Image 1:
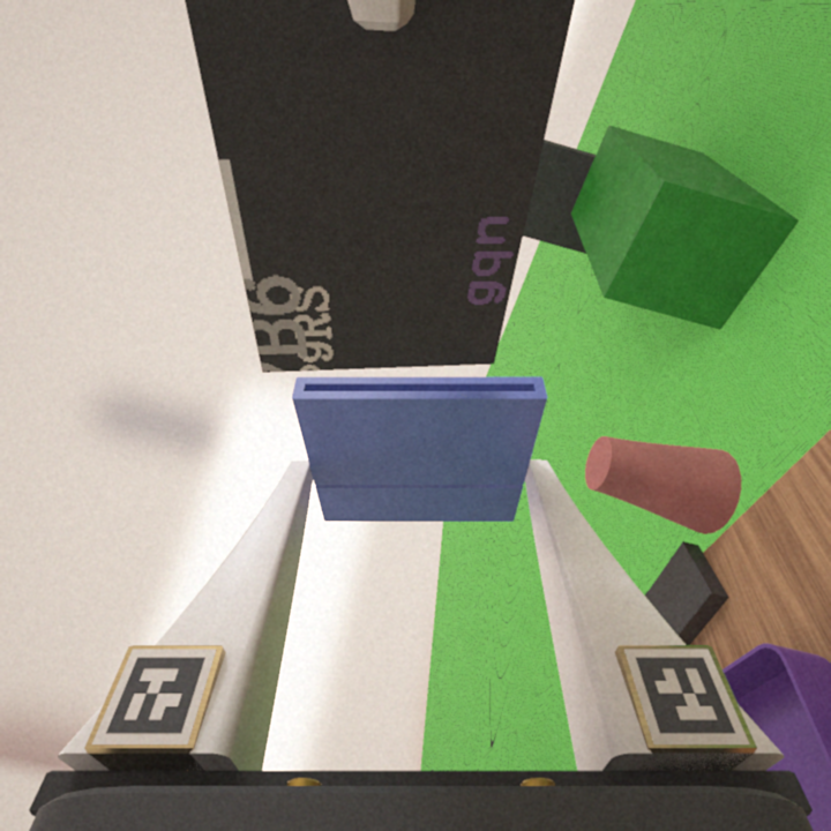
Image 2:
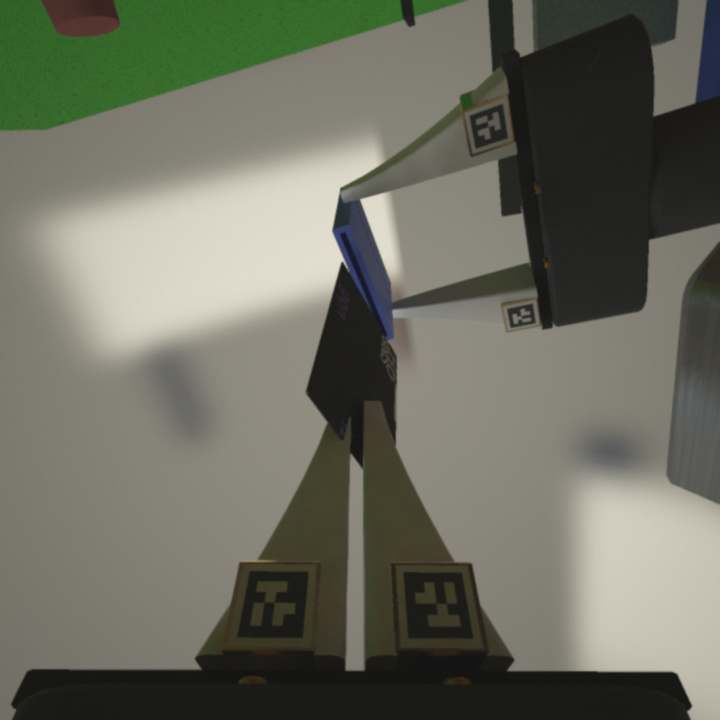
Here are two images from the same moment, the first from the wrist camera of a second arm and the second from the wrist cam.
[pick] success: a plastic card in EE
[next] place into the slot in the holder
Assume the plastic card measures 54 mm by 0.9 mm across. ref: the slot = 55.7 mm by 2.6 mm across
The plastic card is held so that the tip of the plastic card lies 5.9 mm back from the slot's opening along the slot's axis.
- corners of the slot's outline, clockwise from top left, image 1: [304, 383], [533, 383], [535, 391], [303, 391]
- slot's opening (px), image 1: [419, 387]
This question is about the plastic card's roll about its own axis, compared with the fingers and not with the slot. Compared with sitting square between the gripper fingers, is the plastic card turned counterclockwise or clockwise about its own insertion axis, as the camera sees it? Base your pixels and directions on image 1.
Counterclockwise
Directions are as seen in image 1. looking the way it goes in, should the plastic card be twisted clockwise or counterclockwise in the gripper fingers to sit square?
clockwise
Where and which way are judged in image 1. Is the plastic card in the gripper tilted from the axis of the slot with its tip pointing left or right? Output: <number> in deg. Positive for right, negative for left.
-4
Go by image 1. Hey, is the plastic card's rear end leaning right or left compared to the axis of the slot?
right
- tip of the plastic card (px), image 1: [381, 367]
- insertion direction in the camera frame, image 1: [0.00, 0.67, 0.74]
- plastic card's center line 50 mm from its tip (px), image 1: [385, 132]
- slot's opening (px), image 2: [365, 289]
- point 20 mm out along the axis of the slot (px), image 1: [419, 320]
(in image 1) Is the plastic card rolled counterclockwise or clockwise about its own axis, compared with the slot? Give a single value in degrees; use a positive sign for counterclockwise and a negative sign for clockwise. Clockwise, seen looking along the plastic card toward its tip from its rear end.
7
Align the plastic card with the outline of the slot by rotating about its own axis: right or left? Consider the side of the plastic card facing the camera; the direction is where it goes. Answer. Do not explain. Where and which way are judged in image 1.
left
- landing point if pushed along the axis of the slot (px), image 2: [371, 305]
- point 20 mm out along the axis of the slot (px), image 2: [364, 312]
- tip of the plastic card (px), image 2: [371, 312]
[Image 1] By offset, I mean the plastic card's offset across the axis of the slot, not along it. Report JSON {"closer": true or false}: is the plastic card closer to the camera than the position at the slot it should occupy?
{"closer": false}
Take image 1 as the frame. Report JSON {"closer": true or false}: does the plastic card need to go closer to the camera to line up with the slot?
{"closer": true}
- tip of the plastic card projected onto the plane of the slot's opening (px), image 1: [382, 386]
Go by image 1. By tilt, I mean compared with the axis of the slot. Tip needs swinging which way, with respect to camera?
Away from the camera.
